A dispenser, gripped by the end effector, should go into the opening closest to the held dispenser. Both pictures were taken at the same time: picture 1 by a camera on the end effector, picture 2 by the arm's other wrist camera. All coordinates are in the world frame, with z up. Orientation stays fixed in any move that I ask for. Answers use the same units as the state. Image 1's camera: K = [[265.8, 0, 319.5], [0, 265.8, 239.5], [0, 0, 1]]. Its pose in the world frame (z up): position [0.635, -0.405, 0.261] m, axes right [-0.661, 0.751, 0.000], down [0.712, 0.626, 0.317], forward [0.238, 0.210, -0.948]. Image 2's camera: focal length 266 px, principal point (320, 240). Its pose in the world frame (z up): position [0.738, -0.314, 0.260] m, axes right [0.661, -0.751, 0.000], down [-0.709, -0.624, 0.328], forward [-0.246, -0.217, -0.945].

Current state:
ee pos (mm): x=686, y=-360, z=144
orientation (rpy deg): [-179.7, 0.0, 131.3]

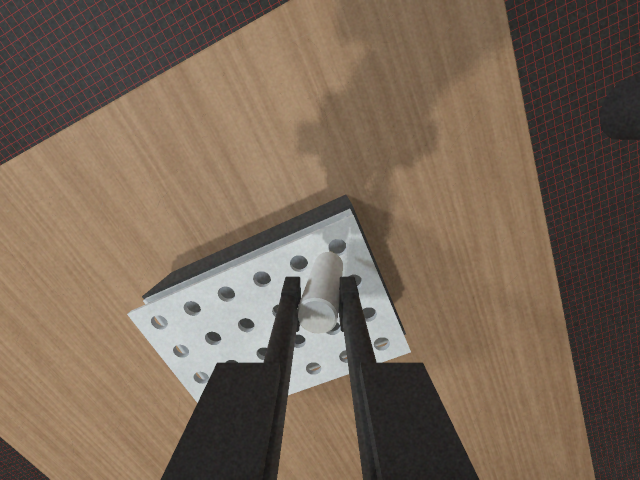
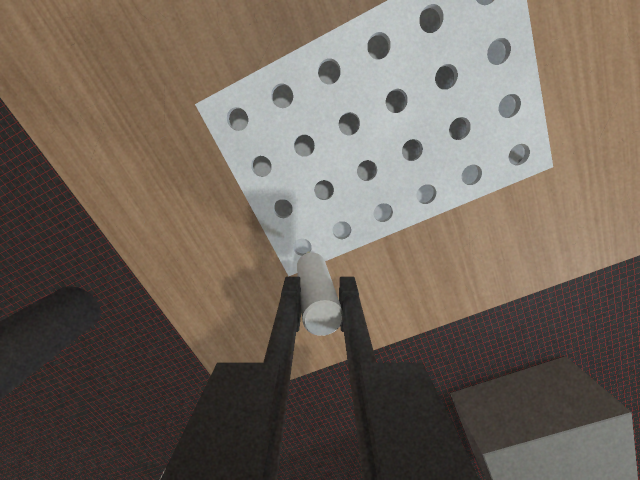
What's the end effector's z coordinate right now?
144
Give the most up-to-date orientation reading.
[-179.7, 0.0, 131.3]
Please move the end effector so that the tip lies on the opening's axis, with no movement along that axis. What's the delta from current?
x=-3, y=4, z=0
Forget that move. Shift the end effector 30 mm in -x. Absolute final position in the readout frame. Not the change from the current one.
x=656, y=-360, z=144
